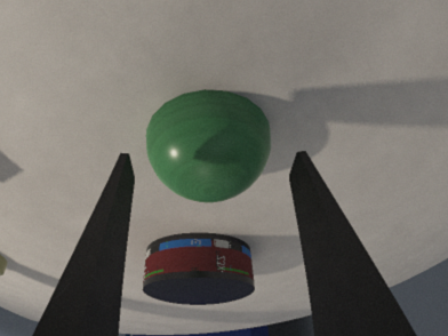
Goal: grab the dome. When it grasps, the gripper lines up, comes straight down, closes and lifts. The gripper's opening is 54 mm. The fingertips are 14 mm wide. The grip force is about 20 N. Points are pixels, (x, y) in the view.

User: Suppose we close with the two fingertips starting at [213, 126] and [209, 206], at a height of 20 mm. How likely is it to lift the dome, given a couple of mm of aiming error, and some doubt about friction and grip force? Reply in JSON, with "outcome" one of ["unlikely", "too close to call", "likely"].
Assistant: {"outcome": "too close to call"}
